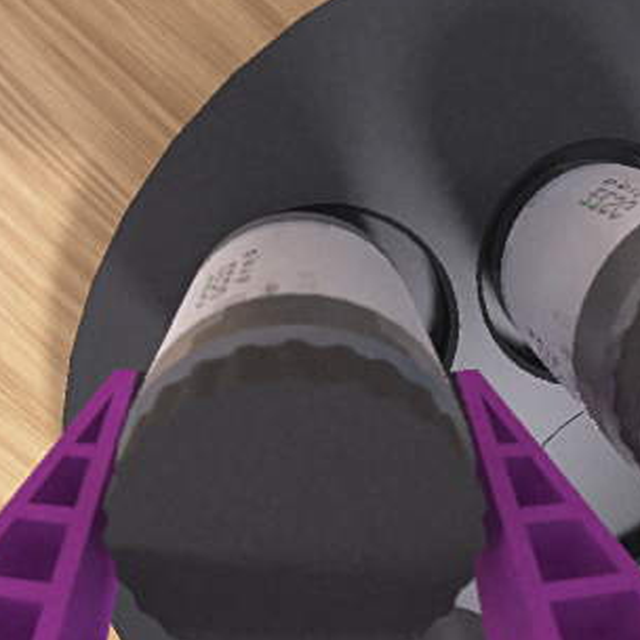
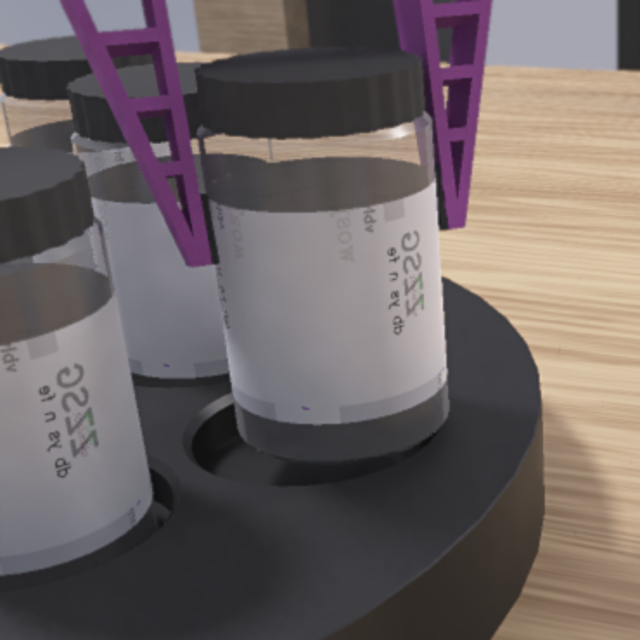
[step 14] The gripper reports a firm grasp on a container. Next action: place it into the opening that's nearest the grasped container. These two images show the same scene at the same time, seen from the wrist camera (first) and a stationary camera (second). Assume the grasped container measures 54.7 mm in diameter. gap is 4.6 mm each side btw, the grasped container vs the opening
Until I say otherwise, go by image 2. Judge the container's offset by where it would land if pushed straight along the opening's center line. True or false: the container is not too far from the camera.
True

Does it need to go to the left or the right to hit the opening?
left

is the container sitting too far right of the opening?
yes
